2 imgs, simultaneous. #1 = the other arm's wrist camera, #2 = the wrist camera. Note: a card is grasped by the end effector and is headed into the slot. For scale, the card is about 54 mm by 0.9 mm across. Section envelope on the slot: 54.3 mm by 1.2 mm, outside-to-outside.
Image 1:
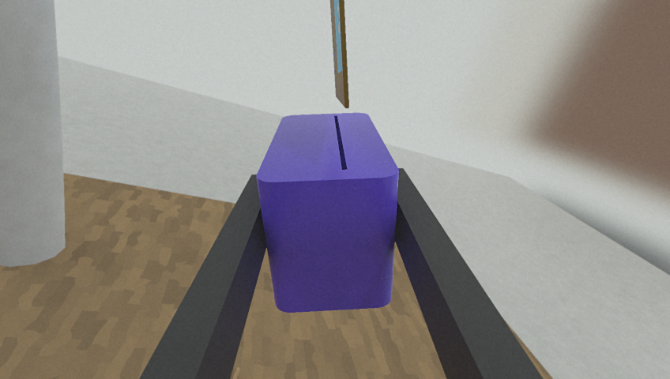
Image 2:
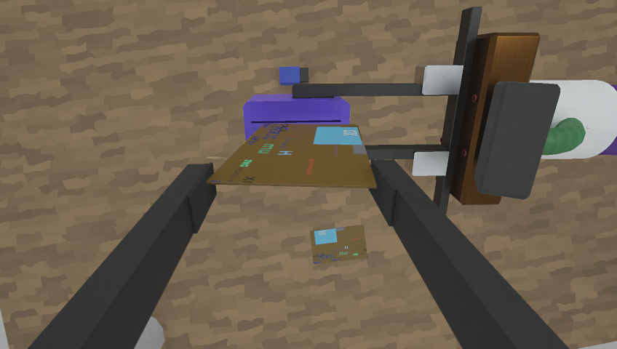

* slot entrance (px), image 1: (339, 136)
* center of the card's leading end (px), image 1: (340, 101)
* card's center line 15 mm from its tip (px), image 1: (337, 39)
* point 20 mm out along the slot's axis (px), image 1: (337, 65)
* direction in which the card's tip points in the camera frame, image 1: [0.06, 0.95, 0.32]
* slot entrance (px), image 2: (296, 121)
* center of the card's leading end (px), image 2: (310, 124)
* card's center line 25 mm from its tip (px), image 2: (306, 135)
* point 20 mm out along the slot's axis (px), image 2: (296, 128)
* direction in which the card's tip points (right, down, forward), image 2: [0.07, -0.39, 0.92]
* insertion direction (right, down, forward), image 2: [-0.07, -0.36, 0.93]
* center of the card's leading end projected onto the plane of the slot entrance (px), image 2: (308, 120)
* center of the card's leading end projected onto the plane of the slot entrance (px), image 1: (341, 143)

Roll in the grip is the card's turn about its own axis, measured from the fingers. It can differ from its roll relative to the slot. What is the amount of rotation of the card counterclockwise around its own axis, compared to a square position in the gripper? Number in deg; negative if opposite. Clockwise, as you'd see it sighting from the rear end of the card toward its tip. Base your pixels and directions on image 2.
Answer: 0

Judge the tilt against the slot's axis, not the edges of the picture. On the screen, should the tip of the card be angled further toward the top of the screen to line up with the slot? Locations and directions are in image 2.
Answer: No

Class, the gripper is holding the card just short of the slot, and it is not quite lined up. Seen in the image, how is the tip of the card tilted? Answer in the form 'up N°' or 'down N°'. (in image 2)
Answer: up 2°

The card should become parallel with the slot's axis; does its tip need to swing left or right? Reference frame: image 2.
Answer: left

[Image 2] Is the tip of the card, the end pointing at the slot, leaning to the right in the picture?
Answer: Yes

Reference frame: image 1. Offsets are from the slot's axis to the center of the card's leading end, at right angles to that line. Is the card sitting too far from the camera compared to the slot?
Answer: No

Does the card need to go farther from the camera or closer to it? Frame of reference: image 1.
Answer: Farther from the camera, by 8 mm.

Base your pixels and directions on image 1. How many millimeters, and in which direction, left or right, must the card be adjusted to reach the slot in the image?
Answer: 1 mm, left
